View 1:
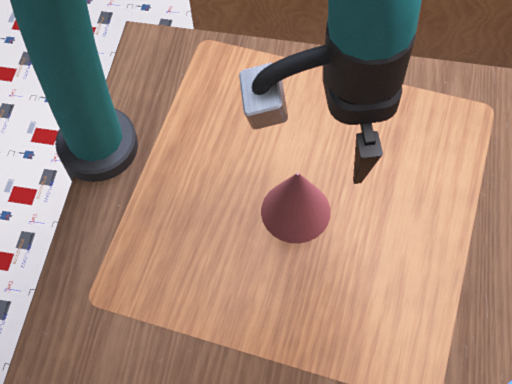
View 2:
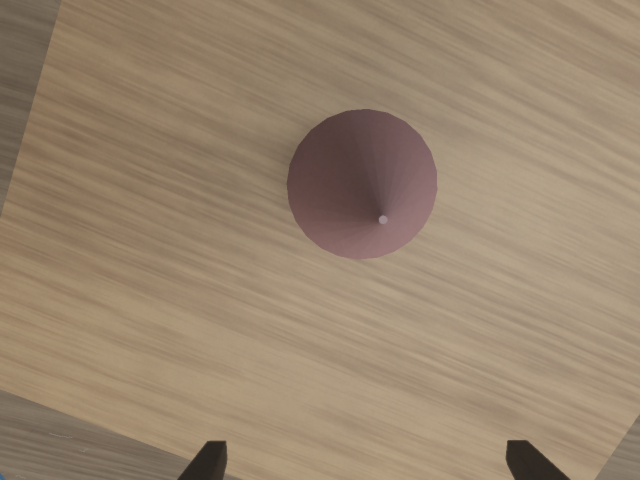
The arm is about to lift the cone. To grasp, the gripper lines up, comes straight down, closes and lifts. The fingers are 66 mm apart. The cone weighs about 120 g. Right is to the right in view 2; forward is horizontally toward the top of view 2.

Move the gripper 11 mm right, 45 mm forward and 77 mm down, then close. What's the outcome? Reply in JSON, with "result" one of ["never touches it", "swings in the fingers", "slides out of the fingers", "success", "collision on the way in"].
{"result": "success"}

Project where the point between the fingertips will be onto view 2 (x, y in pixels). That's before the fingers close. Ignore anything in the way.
(380, 208)

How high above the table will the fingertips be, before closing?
61 mm

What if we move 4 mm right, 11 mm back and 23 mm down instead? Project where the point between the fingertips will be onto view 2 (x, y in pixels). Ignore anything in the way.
(371, 429)

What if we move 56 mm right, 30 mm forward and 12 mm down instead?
(592, 311)
